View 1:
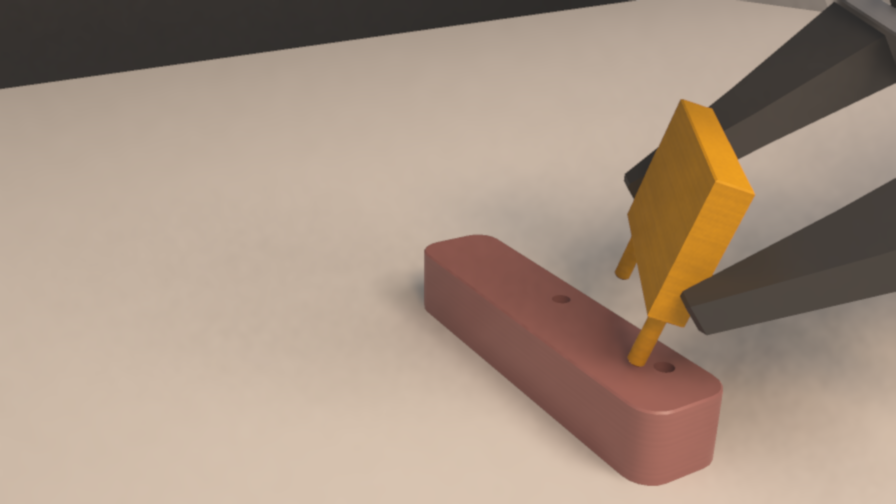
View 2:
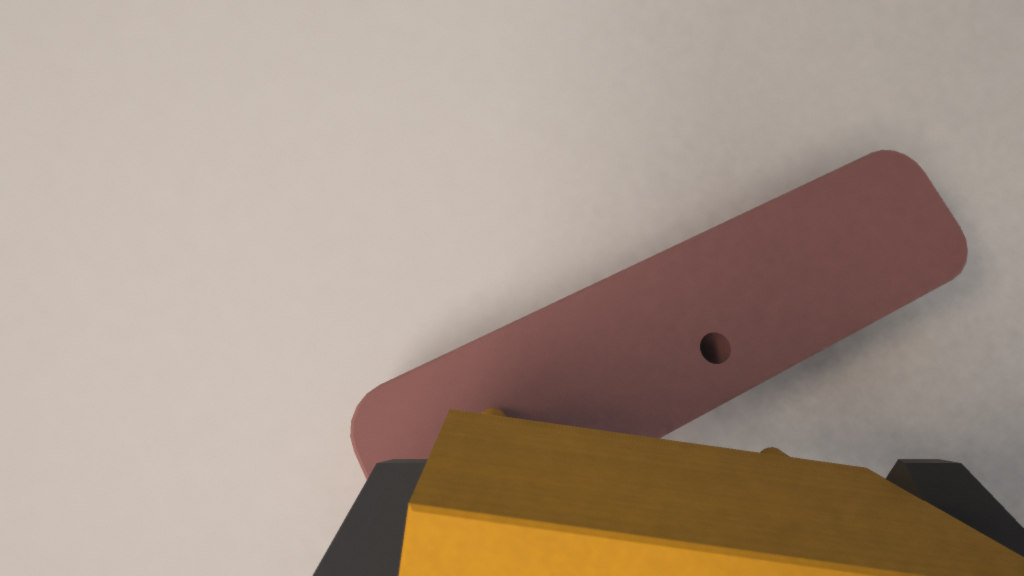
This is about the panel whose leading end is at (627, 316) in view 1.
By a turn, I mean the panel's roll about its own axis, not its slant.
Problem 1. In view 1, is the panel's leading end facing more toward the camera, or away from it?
away
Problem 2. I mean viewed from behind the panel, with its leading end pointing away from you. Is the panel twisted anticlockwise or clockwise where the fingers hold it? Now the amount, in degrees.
8° clockwise
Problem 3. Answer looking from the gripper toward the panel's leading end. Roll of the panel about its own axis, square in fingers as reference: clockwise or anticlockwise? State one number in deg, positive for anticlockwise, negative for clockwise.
-8
